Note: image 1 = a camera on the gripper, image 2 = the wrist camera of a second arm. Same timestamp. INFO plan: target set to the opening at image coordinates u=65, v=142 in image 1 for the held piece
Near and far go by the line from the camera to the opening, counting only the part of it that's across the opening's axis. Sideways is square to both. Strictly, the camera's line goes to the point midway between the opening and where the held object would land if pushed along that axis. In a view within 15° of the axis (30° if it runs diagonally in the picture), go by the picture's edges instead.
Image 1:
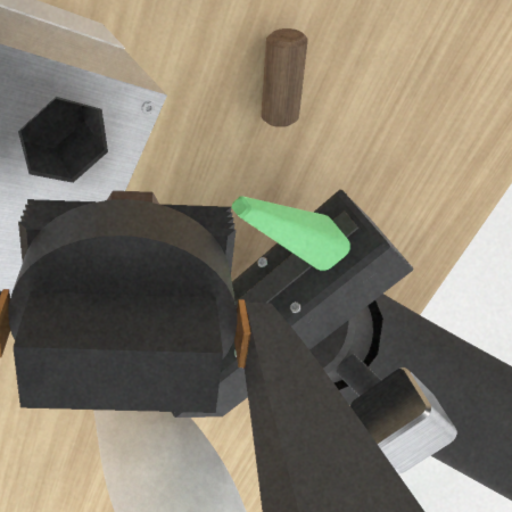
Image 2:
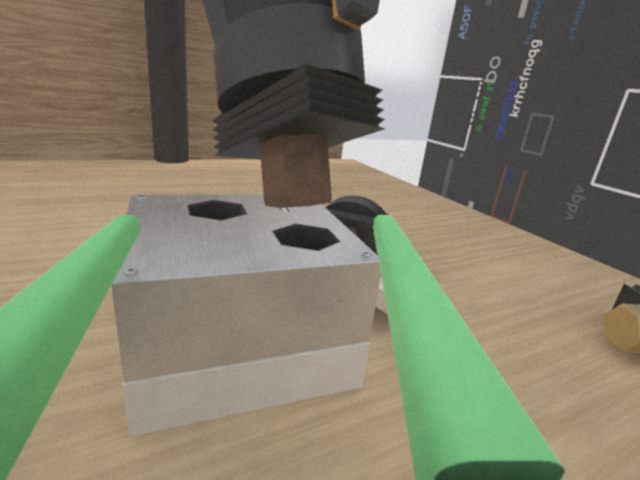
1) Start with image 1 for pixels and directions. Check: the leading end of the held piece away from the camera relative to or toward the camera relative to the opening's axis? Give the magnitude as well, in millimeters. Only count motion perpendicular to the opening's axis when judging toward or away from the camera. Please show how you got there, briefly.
Image 1: tip at (132, 220), opening at (65, 142)
Image 2: tip at (299, 204), opening at (306, 236)
Let g be the gap along the axis, d the offset away from image 1's camera, and s the offset to the right in image 1
s ≈ 4.8 mm
In image 1 it looks 32.2 mm out along the axis: 0.53 g + 0.85 d - 0.02 s = 32.2
In image 2 it looks 11.4 mm out along the axis: 0.92 g - 0.36 d - 0.13 s = 11.4
Solving: g = 22.5 mm, d = 24.0 mm
Answer: away, 24.0 mm
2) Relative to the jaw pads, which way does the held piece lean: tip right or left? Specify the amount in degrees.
0°
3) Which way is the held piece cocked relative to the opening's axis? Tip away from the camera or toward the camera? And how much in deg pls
away, 19°
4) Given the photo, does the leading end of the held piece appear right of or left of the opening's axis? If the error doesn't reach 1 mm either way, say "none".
right
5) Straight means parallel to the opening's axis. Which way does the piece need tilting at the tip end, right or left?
Left
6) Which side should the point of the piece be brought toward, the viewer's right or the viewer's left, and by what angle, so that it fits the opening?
The viewer's left, 17°
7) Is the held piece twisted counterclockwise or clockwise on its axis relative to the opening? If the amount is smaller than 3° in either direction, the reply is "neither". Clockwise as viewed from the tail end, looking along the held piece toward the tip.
counterclockwise
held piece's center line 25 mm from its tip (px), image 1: (129, 259)
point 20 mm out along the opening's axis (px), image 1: (84, 173)
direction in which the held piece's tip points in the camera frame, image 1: [-0.01, -0.56, 0.83]
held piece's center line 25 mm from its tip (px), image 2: (293, 136)
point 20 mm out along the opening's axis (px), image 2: (310, 193)
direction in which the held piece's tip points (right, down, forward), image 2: [0.08, 1.00, 0.00]
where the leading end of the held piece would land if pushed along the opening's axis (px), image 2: (294, 259)
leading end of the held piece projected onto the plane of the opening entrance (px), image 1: (109, 185)
